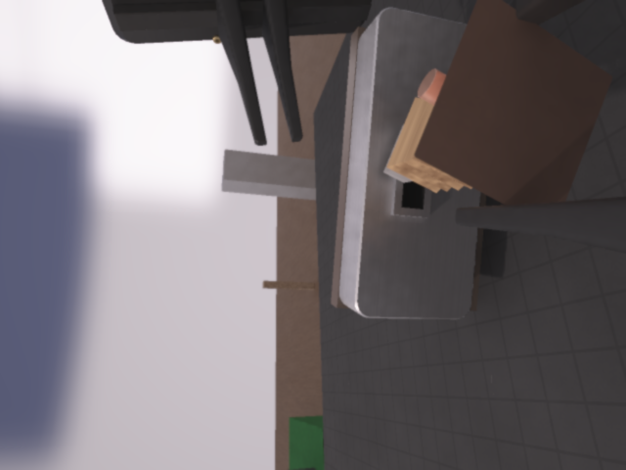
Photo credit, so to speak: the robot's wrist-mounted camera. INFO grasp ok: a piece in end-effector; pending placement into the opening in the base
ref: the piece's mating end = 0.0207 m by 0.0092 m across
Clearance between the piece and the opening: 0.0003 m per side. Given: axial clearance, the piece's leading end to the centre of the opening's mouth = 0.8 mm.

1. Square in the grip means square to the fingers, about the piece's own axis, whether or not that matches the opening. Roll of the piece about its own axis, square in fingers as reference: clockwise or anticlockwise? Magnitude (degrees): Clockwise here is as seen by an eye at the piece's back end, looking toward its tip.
clockwise, 19 degrees
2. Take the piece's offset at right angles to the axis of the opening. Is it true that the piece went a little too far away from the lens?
No
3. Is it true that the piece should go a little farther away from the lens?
Yes
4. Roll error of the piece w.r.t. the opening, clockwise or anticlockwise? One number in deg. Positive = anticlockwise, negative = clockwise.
-19
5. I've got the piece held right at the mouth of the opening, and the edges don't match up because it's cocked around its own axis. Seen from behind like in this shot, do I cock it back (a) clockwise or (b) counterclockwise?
b
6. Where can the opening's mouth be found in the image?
(414, 181)
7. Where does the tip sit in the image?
(402, 153)
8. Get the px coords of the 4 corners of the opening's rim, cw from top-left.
(405, 153), (427, 156), (423, 209), (401, 207)
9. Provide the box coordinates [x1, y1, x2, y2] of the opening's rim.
[401, 153, 427, 209]
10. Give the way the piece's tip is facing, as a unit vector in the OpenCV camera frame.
[-0.25, -0.04, 0.97]
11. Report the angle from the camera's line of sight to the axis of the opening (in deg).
29 degrees
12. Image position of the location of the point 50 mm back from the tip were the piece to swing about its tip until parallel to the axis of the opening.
(488, 124)
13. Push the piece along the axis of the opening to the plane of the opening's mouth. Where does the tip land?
(401, 154)
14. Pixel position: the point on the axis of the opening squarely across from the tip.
(415, 181)
